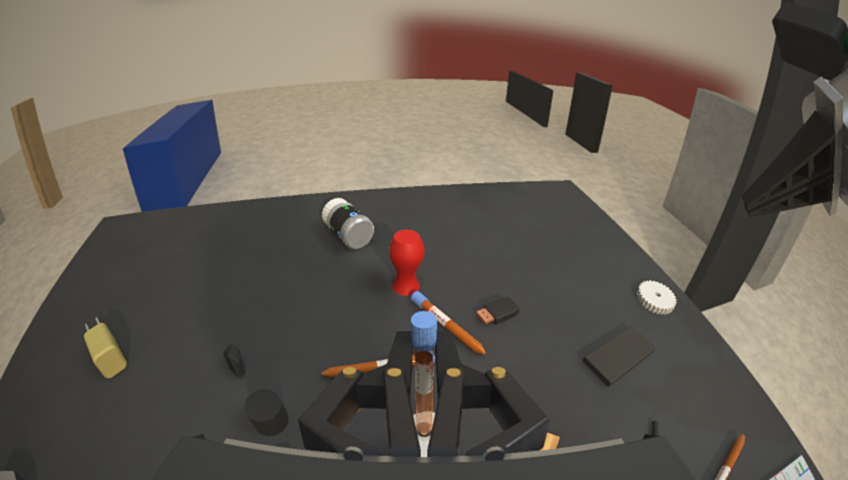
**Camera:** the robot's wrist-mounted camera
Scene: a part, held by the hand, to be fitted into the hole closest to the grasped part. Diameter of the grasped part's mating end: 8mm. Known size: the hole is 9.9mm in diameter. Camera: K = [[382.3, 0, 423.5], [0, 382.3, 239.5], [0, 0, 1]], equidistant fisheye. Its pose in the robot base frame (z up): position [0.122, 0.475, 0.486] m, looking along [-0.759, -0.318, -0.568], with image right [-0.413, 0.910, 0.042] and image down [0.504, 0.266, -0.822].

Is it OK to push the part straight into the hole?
Not yet. Swing the part's rear end 3° right and 4° towards the camera, pivoting on its bottom. Move the part 6 mm away from the camera. Then slide it straight in.

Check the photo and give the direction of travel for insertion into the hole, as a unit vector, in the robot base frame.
[0.00, 0.00, -1.00]

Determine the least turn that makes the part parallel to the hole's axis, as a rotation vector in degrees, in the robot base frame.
[-4, 3, 0]
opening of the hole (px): [424, 428]
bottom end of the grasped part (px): [424, 433]
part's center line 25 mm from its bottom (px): [424, 407]
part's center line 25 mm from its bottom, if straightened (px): [426, 411]
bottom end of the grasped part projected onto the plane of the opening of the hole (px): [423, 437]
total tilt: 5°
